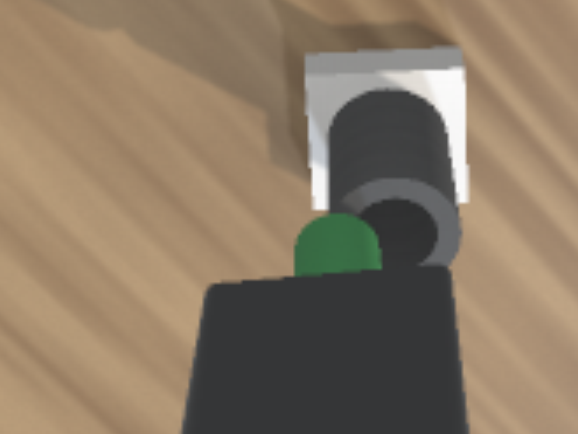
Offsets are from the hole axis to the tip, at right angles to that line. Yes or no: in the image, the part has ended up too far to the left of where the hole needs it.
Yes
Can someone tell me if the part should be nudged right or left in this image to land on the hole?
It should be nudged right.
